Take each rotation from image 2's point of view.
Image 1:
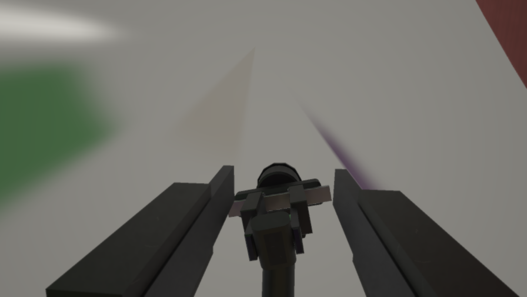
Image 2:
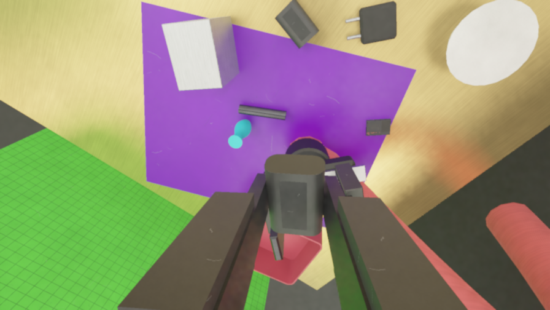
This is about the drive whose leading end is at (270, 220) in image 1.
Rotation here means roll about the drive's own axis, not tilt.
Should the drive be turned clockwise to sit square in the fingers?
No
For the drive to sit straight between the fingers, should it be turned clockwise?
No
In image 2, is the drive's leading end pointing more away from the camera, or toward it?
Away
